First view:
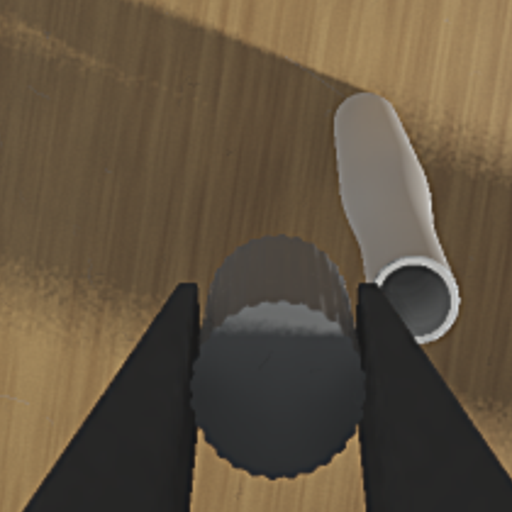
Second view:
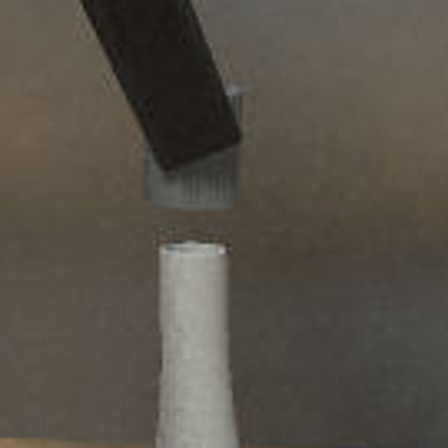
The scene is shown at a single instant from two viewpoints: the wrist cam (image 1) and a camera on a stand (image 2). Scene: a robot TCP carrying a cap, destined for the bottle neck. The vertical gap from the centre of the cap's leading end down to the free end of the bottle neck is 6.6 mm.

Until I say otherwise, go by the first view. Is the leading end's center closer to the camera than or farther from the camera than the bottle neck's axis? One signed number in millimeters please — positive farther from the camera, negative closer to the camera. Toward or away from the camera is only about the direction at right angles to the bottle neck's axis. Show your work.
The first view: leading end at (278, 305), bottle neck at (414, 300)
The second view: leading end at (190, 198), bottle neck at (193, 248)
Let g be the gap along the axis, d the offset away from the first view's camera, and s the offset to the right in the first view
s ≈ -19.5 mm
In the first view it looks -3.7 mm out along the axis: 0.42 g + 0.9 d + 0.16 s = -3.7
In the second view it looks 10.3 mm out along the axis: 0.98 g - 0.04 d - 0.18 s = 10.3
Solving: g = 6.8 mm, d = -3.8 mm
=> -3.8
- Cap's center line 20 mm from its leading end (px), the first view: (278, 375)
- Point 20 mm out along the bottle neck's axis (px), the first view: (434, 372)
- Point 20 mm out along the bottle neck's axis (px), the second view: (190, 150)
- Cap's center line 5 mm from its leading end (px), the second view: (191, 175)
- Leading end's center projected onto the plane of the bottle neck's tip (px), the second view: (191, 230)
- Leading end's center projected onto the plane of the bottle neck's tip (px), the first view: (279, 285)
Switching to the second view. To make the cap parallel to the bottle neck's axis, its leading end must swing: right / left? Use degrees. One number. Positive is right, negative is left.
2
